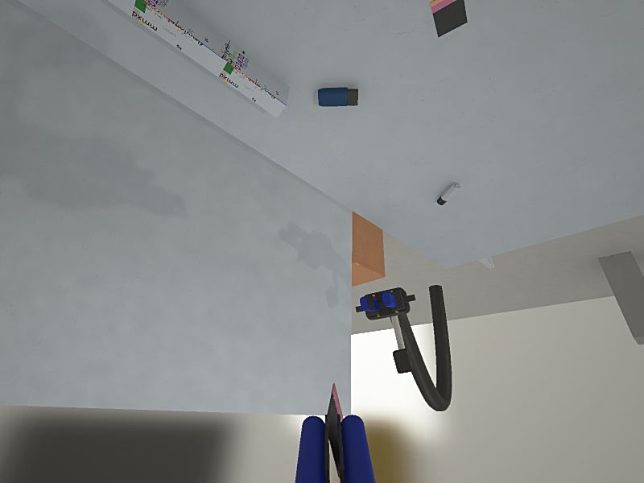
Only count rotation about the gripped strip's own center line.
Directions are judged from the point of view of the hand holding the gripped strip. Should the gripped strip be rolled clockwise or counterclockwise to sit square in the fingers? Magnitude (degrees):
12° clockwise
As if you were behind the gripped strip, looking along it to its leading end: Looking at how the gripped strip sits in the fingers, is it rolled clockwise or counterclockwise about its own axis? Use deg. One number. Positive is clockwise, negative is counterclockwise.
-12
